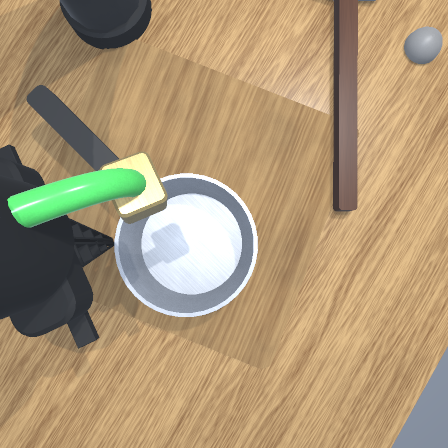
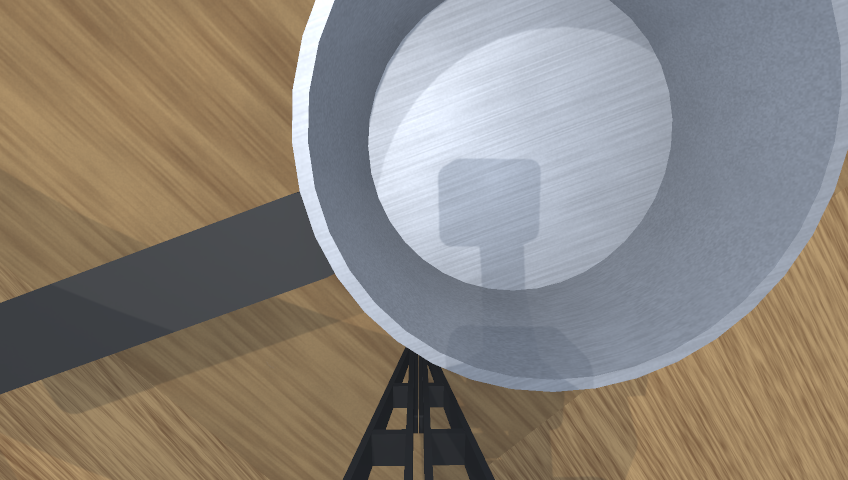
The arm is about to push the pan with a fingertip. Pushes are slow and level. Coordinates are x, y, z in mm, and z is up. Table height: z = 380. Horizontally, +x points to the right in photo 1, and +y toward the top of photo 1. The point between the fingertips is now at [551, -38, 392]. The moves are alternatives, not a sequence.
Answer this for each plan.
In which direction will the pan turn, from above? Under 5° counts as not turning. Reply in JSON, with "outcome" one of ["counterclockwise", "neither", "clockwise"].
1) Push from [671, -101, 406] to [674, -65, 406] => {"outcome": "counterclockwise"}
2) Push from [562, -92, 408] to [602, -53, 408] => {"outcome": "neither"}
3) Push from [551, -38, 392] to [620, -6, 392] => {"outcome": "clockwise"}
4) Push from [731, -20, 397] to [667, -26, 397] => {"outcome": "neither"}
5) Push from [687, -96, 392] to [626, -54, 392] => {"outcome": "clockwise"}
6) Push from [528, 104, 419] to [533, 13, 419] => {"outcome": "counterclockwise"}
